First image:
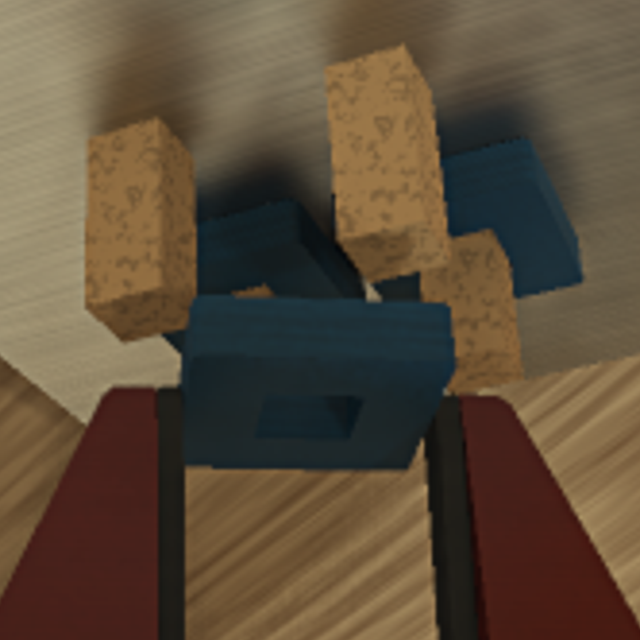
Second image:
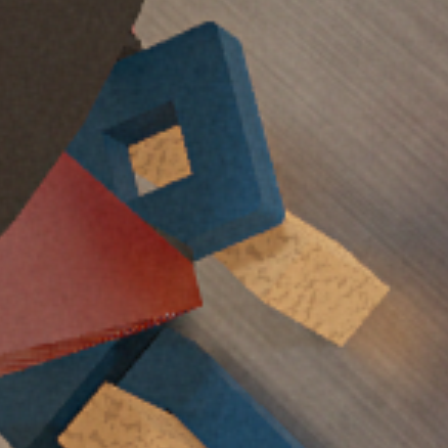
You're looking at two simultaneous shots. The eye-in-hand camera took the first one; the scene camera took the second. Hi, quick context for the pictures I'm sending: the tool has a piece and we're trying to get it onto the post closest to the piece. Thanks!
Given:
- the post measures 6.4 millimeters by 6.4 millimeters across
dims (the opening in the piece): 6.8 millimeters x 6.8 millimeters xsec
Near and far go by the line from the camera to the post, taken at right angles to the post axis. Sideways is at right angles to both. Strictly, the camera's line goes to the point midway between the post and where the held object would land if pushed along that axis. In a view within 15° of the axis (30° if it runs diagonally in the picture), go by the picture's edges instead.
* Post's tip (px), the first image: x=395, y=252
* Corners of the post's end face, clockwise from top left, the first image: x=337, y=241, x=423, y=219, x=451, y=263, x=369, y=283
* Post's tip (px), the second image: x=261, y=247

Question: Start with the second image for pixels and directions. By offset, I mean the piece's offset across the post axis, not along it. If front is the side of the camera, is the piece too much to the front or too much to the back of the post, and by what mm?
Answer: Too much to the back, 7 mm.
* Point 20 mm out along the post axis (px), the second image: x=147, y=179

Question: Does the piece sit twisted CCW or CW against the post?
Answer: It sits twisted 29.9° CW.

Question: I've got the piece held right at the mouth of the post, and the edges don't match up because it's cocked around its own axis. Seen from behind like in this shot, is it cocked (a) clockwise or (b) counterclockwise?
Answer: a
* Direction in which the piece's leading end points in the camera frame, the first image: [0.02, -0.90, 0.45]

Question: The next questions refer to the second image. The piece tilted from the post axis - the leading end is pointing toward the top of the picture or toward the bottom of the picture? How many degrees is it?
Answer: 0.0°
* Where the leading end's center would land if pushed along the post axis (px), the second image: x=211, y=192

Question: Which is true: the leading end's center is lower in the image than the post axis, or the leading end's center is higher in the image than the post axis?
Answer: Higher

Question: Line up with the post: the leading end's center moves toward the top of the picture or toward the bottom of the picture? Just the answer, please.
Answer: Down
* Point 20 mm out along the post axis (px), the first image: x=416, y=514
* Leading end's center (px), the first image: x=305, y=359
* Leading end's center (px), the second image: x=172, y=168
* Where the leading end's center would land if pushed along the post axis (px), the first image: x=300, y=271
